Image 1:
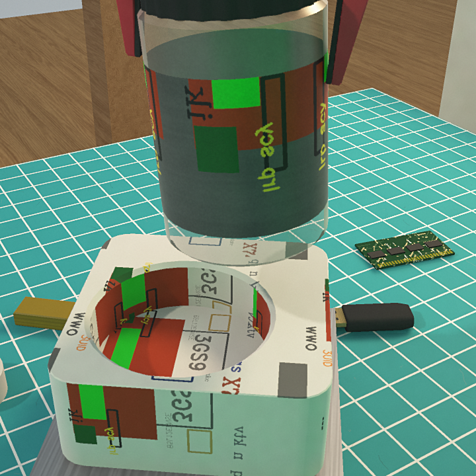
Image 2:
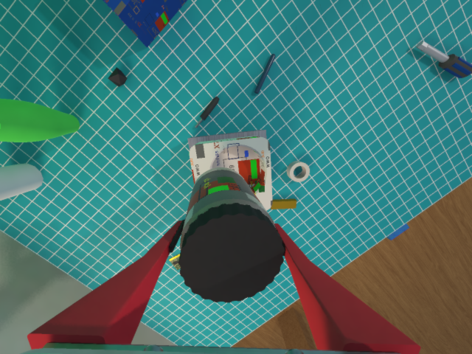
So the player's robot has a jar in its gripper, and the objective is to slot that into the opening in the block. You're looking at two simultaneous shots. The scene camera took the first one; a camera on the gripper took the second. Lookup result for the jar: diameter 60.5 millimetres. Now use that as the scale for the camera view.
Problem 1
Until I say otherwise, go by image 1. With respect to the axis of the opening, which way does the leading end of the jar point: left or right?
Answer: right
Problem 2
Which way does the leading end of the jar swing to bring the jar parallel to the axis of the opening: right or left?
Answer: left
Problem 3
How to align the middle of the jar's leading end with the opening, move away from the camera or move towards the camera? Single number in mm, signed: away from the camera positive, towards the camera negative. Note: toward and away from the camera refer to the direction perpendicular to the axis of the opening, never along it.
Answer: -8
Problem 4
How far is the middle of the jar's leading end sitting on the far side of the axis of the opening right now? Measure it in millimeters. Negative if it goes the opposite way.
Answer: 8
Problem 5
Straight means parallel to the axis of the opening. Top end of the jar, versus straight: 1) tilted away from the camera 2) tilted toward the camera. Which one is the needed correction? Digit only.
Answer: 2
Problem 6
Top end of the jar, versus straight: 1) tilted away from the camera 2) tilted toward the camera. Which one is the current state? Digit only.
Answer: 1
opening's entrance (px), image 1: [180, 312]
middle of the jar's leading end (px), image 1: [246, 226]
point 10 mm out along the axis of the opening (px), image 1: [180, 291]
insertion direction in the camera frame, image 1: [-0.01, 0.86, 0.52]
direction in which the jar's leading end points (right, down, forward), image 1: [0.06, 0.87, 0.49]
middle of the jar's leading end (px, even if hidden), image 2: [220, 193]
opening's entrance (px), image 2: [238, 173]
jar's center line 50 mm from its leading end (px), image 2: [225, 218]
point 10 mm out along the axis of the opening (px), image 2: [239, 175]
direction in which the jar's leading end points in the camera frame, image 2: [-0.13, -0.25, 0.96]
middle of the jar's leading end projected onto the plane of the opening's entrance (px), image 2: [220, 183]
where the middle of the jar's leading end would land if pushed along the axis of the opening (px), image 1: [245, 299]
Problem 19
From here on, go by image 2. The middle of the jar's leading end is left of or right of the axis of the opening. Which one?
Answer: left
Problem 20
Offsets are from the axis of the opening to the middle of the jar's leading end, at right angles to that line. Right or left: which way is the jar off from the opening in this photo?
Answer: It's off to the left.
